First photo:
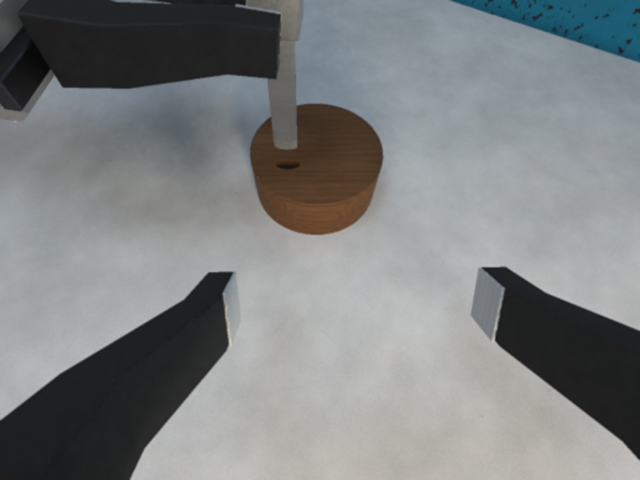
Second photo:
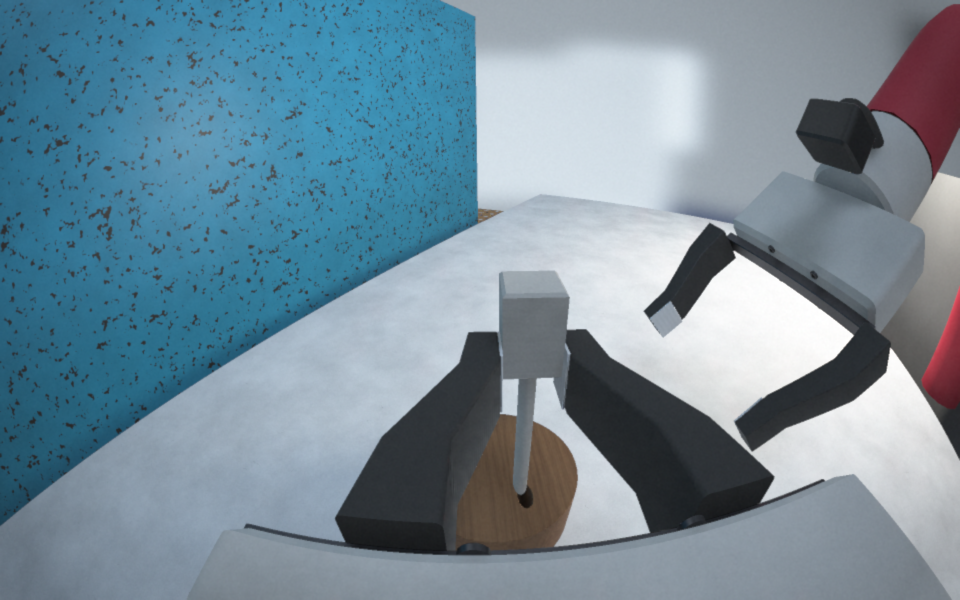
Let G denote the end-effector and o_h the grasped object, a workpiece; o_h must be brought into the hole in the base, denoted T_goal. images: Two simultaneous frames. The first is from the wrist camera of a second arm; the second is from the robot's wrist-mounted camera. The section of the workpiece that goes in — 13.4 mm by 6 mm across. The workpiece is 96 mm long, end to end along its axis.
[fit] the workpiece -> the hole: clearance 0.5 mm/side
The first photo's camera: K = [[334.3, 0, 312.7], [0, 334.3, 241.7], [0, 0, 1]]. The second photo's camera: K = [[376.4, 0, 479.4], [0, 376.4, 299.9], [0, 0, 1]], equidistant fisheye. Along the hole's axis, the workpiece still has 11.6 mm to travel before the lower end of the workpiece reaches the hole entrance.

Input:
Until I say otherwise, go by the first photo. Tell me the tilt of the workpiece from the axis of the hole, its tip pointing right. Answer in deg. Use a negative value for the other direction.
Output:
-1

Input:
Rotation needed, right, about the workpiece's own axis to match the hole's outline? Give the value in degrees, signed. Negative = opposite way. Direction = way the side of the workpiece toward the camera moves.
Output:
4

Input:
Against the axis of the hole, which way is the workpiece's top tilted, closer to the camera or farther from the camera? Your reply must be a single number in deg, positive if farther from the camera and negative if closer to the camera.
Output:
0

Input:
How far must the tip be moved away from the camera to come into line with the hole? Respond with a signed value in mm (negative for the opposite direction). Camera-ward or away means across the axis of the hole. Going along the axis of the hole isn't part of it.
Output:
-3.4

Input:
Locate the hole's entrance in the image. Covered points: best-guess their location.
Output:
(287, 164)

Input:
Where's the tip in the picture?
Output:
(285, 146)

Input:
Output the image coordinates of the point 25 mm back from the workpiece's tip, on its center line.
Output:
(283, 111)

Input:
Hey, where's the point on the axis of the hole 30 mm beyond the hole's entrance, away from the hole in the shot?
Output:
(284, 126)

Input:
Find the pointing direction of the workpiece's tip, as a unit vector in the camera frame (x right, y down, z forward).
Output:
[-0.03, 0.47, 0.88]

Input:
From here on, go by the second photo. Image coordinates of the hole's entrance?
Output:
(525, 495)

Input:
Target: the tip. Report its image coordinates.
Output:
(519, 483)

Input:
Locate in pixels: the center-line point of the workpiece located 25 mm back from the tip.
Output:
(522, 447)

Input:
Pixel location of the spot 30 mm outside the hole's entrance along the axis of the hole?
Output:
(530, 455)

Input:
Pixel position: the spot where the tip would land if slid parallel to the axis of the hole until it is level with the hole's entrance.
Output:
(518, 497)

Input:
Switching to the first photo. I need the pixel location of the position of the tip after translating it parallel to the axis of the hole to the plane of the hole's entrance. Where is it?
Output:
(286, 160)

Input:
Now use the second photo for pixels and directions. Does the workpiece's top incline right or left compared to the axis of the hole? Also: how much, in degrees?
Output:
1° left
